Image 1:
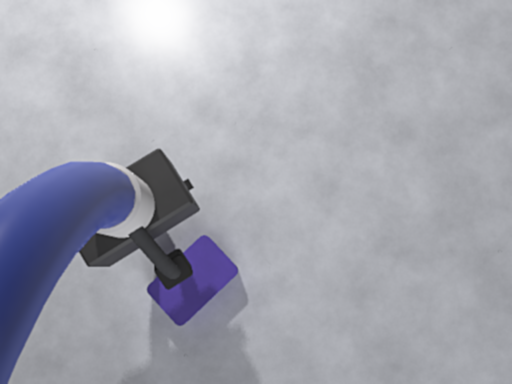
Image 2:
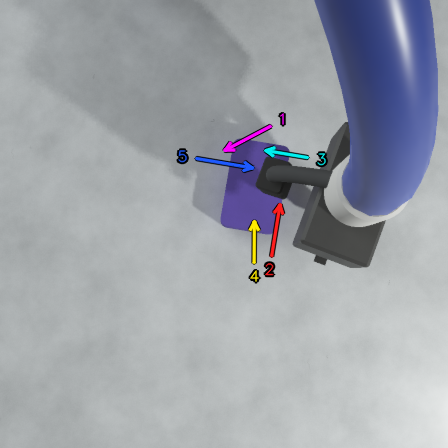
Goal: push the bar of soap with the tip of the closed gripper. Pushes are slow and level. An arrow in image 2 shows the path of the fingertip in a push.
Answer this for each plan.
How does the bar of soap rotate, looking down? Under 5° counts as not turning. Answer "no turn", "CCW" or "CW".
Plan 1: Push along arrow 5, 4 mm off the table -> CW
